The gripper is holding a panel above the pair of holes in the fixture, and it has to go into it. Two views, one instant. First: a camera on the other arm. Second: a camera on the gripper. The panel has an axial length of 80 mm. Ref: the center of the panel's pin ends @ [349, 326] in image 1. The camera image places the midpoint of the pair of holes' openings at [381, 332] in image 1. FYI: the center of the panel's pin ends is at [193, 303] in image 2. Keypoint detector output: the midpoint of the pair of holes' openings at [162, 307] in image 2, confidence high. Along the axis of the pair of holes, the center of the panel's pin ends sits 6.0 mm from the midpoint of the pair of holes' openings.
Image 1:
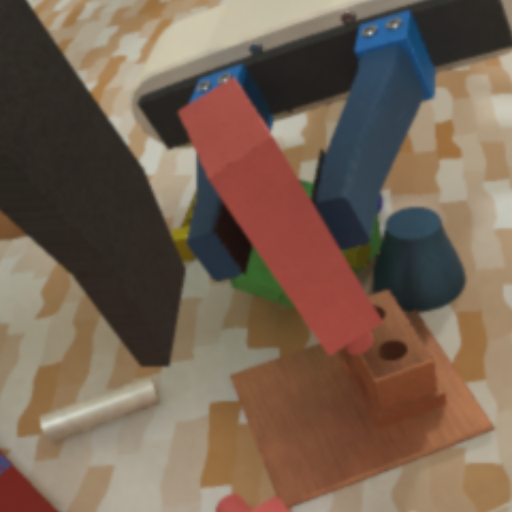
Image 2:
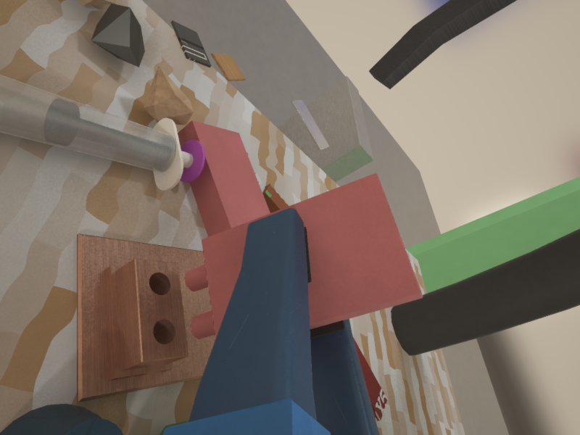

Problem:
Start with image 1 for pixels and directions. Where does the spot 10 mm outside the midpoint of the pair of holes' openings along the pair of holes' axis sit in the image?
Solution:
[378, 307]
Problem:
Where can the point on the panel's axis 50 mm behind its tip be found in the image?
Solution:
[275, 208]
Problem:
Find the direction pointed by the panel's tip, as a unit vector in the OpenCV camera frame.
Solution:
[0.33, 0.60, 0.73]
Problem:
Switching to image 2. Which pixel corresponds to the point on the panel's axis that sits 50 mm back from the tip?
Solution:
[314, 263]
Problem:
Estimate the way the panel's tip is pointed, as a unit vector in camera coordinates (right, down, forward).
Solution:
[-0.91, 0.34, 0.25]
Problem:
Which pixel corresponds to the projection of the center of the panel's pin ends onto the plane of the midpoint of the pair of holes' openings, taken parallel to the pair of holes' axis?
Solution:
[183, 308]
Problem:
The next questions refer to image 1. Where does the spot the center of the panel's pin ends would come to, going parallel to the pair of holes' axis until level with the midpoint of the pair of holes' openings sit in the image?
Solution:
[352, 340]
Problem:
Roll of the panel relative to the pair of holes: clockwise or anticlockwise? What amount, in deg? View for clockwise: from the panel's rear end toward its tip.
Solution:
anticlockwise, 0.8°
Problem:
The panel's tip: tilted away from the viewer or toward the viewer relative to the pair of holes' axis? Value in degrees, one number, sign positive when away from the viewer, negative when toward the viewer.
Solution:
3.4
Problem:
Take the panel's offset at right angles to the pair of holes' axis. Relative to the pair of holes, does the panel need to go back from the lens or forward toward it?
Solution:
Back from the lens, 2 mm.
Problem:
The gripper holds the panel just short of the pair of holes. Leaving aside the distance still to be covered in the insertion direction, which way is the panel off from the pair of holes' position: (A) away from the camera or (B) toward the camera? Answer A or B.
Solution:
B
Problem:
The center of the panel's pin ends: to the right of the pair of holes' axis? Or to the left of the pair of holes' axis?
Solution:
left
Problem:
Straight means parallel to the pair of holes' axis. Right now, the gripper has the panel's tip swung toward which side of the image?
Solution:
Right
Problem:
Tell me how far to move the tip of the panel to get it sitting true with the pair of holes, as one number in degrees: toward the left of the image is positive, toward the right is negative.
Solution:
16.3°
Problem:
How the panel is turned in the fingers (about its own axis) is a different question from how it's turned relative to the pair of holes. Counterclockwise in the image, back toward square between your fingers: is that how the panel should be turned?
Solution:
No
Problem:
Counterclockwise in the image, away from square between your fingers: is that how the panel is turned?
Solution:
Yes
